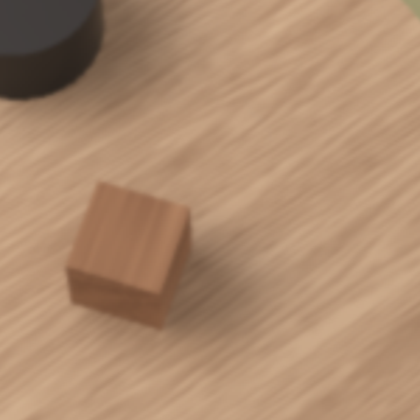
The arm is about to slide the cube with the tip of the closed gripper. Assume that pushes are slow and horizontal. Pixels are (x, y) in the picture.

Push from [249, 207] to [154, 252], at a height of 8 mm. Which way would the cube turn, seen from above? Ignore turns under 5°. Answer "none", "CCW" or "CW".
none
